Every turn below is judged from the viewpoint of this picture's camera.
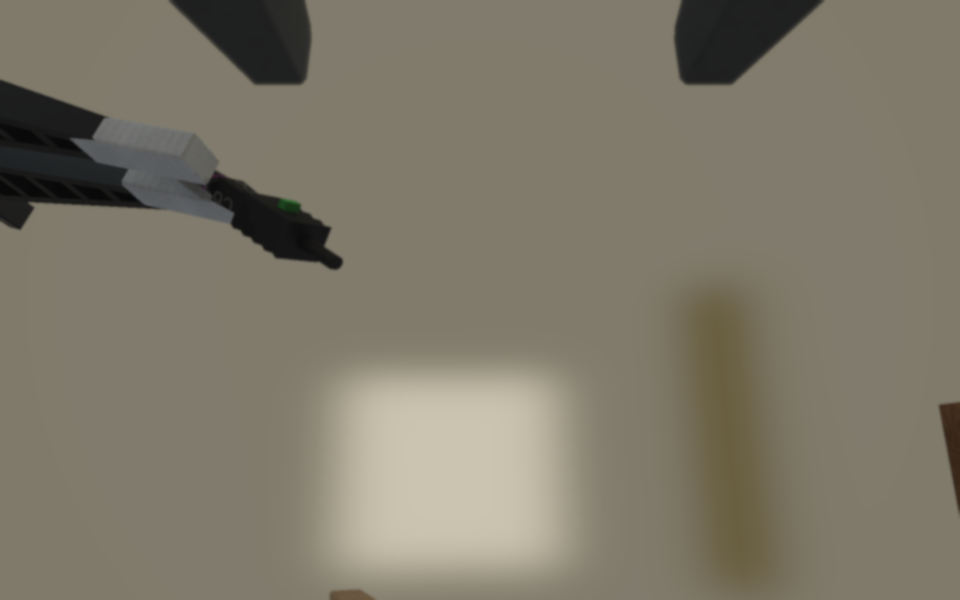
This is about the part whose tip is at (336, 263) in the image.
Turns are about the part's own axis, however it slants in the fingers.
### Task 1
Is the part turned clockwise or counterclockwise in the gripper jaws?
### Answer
Counterclockwise
